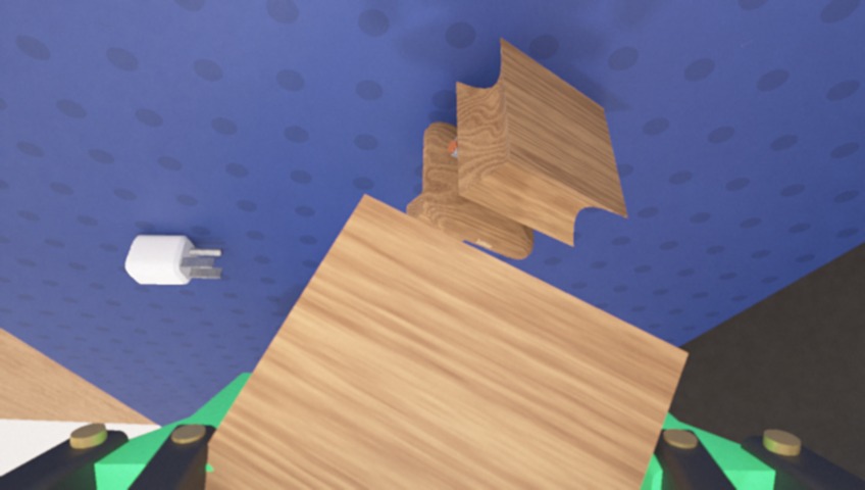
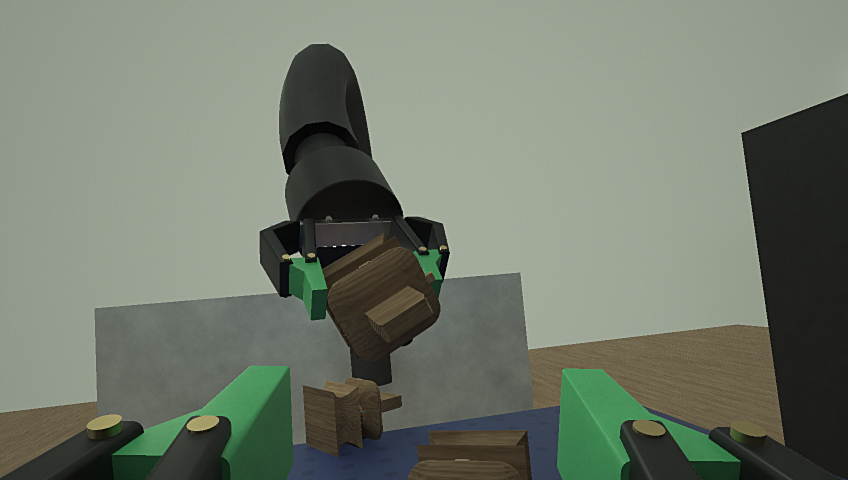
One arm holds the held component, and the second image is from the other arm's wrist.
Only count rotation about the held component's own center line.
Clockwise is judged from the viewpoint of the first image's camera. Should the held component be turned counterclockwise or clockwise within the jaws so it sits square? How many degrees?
Counterclockwise, 27 degrees
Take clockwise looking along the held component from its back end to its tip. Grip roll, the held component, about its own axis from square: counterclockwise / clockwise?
Clockwise
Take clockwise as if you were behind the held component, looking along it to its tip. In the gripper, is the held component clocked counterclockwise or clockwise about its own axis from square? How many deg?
Clockwise, 27 degrees
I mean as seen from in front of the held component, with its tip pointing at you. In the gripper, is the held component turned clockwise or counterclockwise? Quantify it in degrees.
Counterclockwise, 27 degrees
